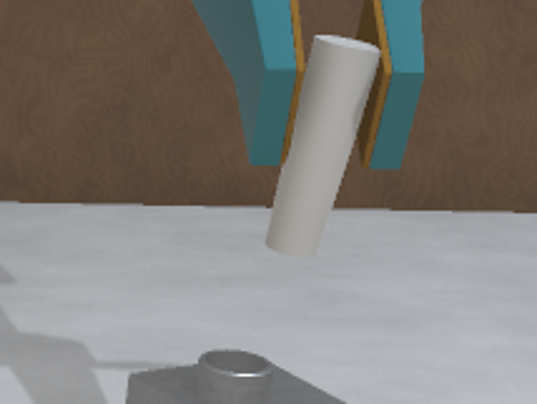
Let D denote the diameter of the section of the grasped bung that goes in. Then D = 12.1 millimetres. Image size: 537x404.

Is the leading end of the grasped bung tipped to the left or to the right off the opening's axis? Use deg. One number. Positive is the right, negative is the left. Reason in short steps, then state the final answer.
Leading end at (290, 248)
30 mm back along its center line: (334, 94)
If it were straight, that would be at (317, 91)
The difference has a component of 16.7 px to the right
At about 5.37 px/mm, that's 16.7 / 5.37 = 3.1 mm
Its rear end leans asin(3.1 / 30) = 6° that way, so its leading end points to the left
So: -6
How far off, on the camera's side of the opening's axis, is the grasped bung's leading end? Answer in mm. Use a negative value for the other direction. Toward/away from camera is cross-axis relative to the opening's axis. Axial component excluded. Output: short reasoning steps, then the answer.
Leading end at (290, 248), opening at (236, 361)
Gap along the axis ≈ 19.4 mm
Pushed straight in, it lands at (274, 342)
Its miss has a component of 24.1 px further from the camera
Scale that way ≈ 1.6 px/mm
Offset = 24.1 / 1.6 = 15.1 mm
So: -15.1
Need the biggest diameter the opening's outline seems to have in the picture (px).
63
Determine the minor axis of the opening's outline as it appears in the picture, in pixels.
21
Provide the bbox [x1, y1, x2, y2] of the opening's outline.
[205, 350, 267, 372]
